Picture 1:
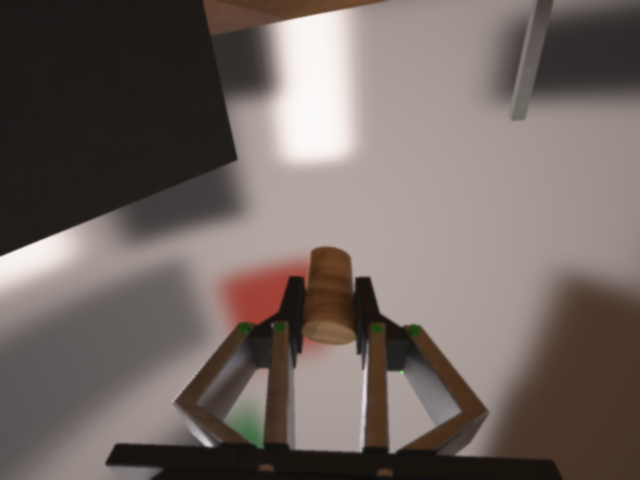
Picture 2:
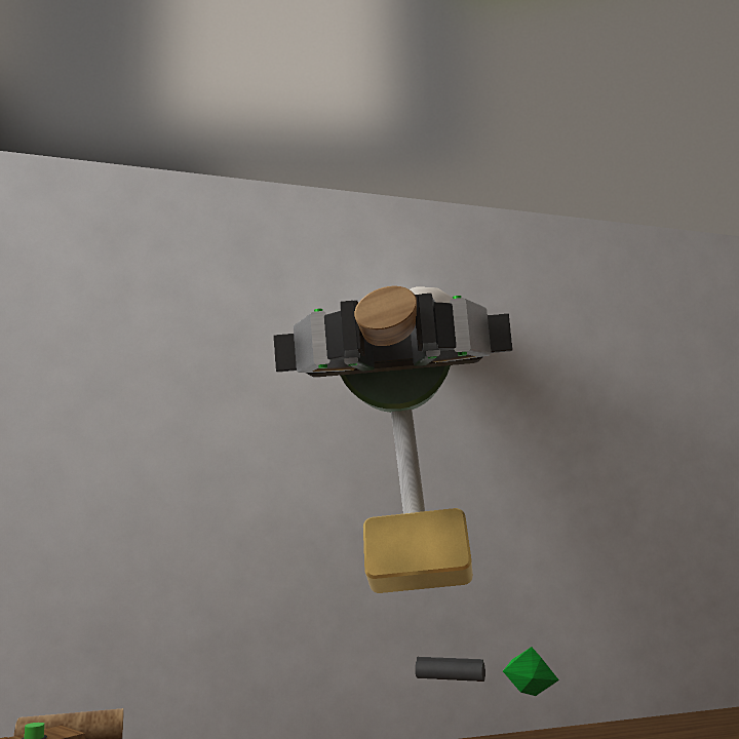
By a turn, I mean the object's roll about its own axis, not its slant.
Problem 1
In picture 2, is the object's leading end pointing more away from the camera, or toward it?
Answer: toward
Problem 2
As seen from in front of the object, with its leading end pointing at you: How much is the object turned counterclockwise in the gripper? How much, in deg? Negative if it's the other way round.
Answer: 14
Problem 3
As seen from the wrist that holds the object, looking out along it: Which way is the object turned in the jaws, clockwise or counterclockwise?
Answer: clockwise
